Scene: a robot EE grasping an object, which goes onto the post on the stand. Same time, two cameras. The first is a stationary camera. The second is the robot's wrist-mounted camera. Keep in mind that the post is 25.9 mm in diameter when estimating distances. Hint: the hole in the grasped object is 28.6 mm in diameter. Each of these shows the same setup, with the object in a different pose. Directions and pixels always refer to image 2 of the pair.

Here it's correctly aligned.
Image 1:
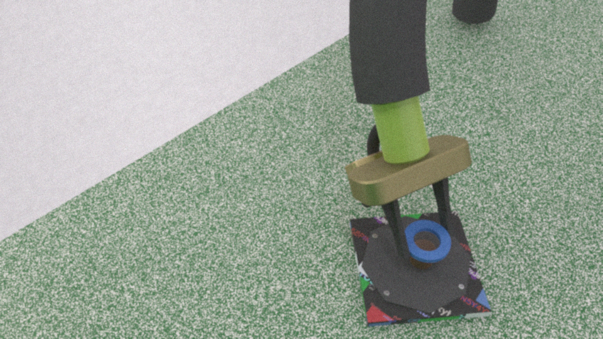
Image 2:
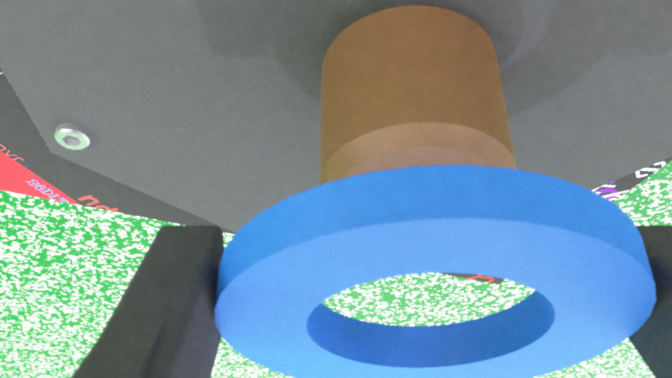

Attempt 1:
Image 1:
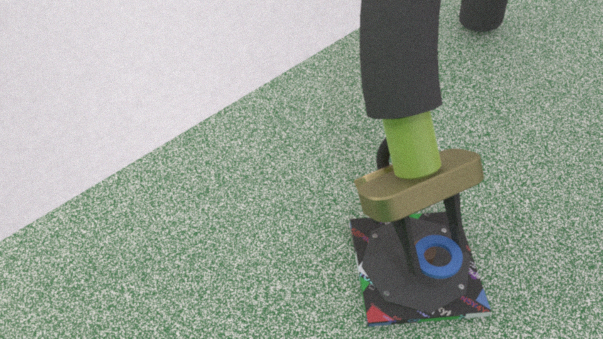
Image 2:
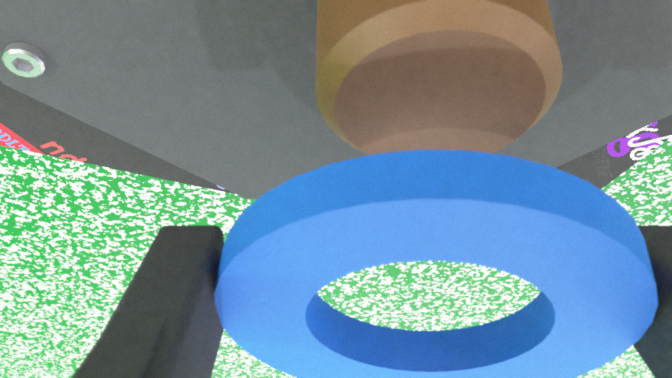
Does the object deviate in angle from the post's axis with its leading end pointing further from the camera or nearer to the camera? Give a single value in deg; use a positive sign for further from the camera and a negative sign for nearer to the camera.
+4
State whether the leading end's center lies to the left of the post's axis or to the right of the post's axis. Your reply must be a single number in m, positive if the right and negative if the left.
-0.0031
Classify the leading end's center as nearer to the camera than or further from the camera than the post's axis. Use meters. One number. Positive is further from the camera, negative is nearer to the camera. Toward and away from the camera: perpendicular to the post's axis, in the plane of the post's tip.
+0.0198
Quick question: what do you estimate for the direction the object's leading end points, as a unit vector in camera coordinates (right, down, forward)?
[0.06, -0.80, 0.60]

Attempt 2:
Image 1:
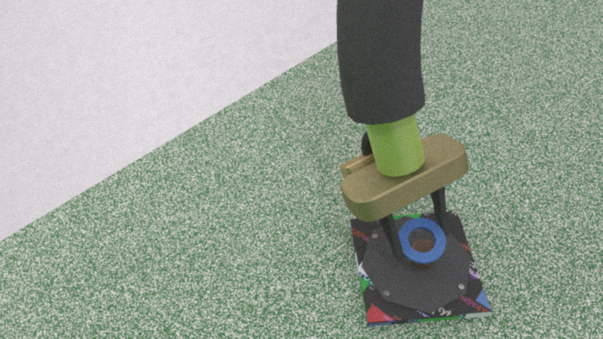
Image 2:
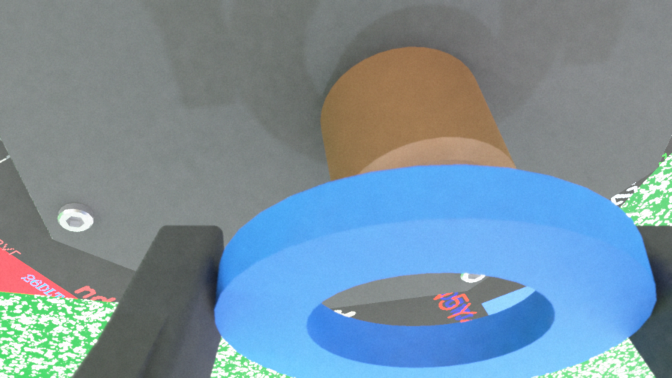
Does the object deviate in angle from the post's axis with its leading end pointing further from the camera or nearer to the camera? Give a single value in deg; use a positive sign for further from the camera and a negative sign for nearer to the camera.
-8
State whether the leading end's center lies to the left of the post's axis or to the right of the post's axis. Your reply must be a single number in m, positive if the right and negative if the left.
-0.0033
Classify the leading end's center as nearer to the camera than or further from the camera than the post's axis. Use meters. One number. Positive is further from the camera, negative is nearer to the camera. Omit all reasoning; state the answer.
-0.0042
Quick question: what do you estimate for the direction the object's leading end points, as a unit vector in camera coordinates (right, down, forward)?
[0.00, -0.83, 0.55]

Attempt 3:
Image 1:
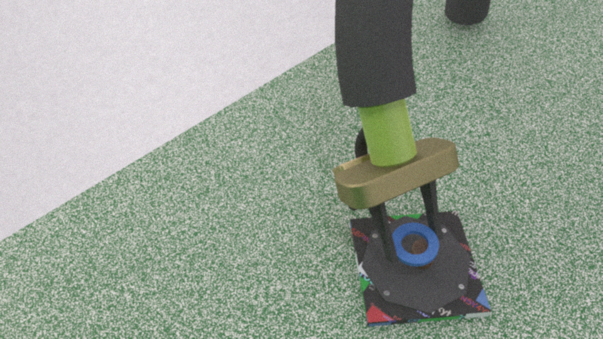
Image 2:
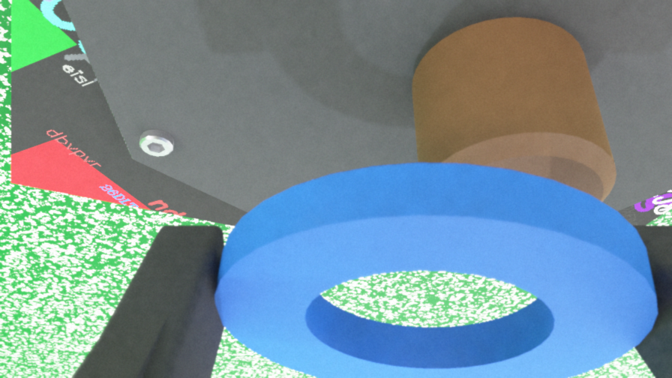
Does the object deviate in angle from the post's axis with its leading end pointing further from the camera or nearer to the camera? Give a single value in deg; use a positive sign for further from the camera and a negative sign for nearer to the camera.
+1
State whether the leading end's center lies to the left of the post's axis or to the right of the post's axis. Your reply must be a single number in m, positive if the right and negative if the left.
-0.0127
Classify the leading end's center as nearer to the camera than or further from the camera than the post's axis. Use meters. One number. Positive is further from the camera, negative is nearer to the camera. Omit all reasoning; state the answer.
-0.0055
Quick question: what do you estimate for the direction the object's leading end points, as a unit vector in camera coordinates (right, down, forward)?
[0.07, -0.83, 0.55]

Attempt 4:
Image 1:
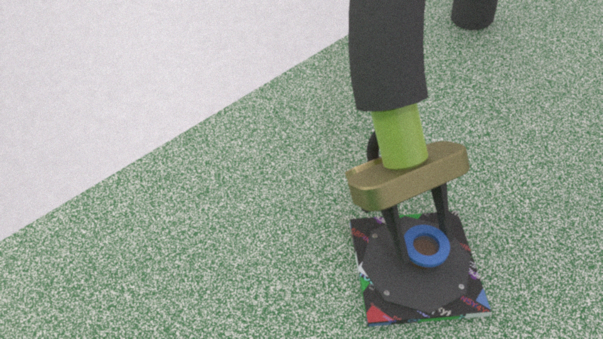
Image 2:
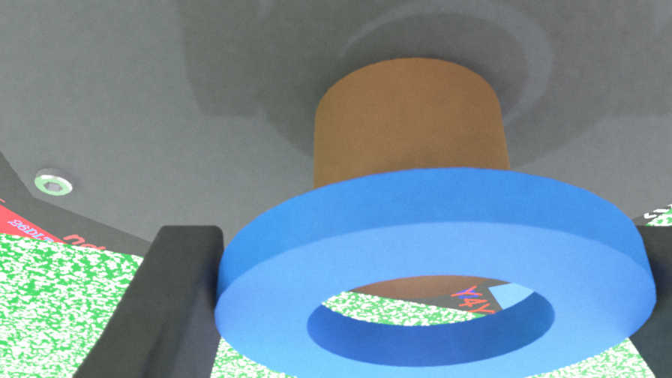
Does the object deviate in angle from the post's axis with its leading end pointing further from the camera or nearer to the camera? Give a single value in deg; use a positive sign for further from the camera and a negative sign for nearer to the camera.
0
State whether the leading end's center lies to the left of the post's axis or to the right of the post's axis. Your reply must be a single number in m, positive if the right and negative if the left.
+0.0008
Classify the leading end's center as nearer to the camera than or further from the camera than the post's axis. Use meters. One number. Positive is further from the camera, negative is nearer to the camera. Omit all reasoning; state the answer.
+0.0002
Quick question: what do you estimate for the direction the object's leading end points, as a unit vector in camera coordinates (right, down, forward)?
[0.00, -0.84, 0.54]

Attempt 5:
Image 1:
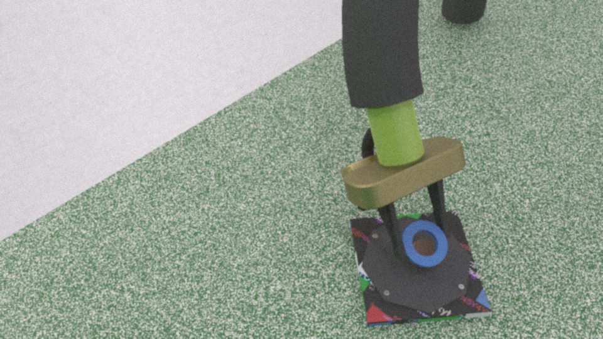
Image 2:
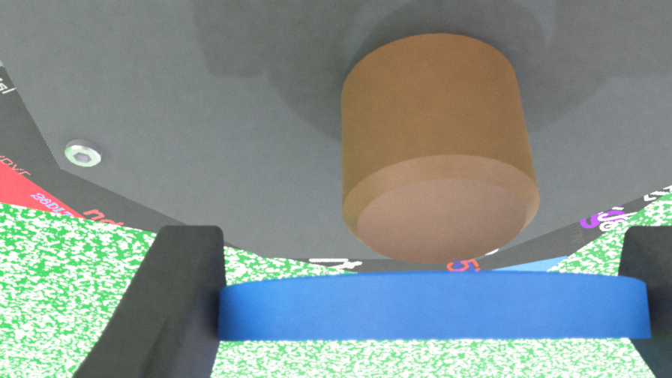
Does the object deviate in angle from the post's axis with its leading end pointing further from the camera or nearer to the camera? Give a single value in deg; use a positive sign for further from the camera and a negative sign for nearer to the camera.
-21
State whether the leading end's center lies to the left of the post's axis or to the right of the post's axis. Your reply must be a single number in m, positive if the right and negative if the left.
-0.0028
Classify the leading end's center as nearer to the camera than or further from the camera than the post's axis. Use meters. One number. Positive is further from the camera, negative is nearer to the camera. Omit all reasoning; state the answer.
-0.0012
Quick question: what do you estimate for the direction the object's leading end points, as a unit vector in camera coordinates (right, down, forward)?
[-0.01, -0.98, 0.22]
